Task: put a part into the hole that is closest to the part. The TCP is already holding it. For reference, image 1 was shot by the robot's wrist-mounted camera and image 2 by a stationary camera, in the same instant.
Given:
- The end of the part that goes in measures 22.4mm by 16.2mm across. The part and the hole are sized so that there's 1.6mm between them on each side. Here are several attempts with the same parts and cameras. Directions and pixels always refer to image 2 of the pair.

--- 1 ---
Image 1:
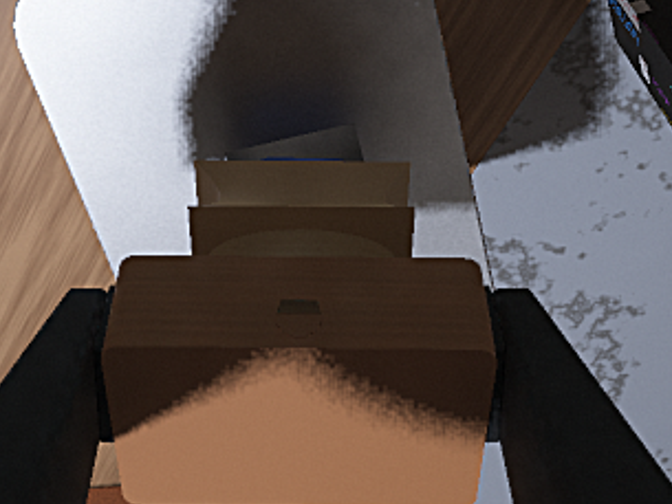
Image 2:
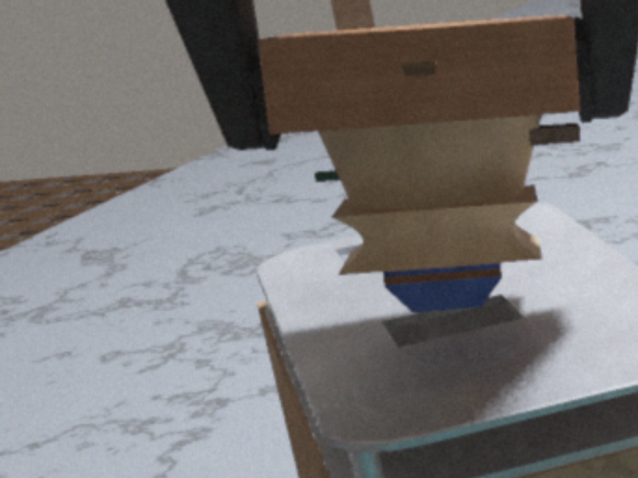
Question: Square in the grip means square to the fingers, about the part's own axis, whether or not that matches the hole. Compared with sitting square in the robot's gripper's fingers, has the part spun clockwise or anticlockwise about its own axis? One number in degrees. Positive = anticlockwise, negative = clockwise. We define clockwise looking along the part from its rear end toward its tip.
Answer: 0
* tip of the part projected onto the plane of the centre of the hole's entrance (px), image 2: (451, 324)
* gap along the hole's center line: 4.1 mm

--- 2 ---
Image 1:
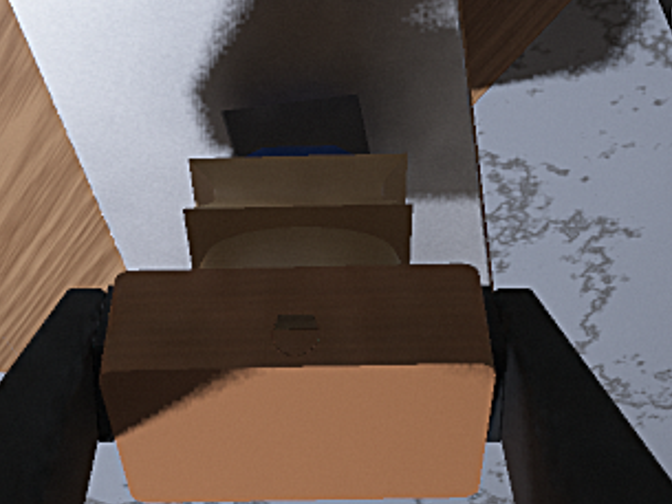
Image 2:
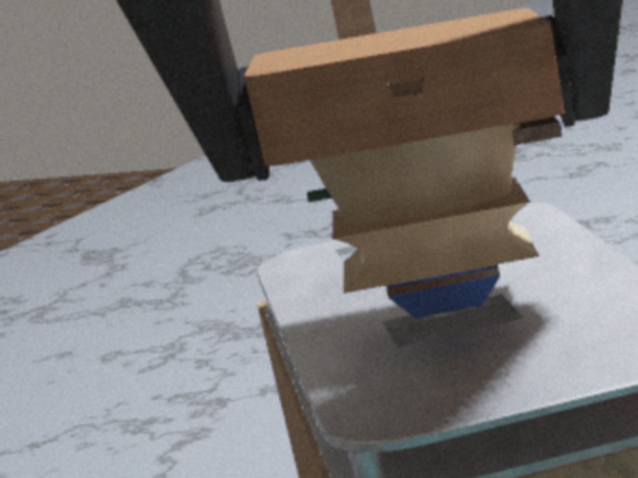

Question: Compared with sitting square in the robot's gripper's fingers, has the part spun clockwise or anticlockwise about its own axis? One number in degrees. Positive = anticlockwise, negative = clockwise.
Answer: 2
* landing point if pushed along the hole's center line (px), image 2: (448, 312)
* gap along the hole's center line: 1.5 mm

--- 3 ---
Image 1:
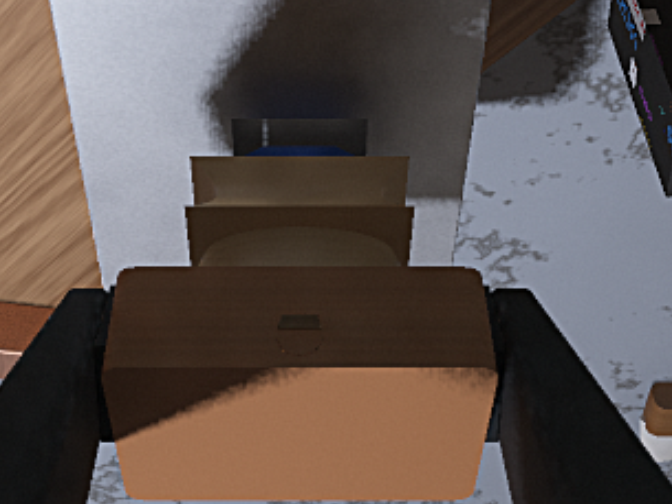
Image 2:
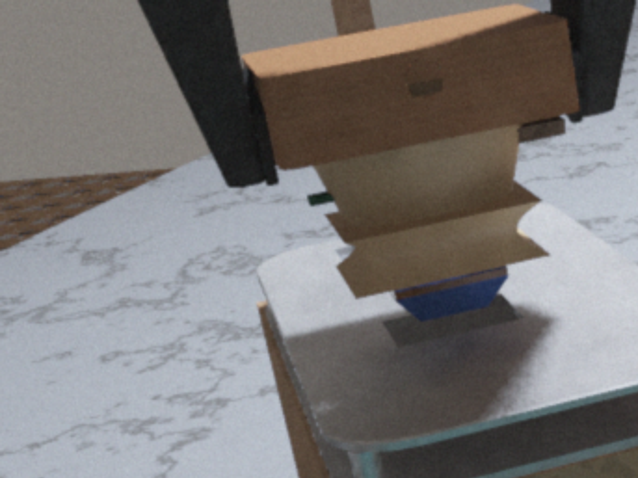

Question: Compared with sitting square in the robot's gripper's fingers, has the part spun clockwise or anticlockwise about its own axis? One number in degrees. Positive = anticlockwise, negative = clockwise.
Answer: 0
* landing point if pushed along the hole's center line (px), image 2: (451, 319)
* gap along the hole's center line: 2.5 mm
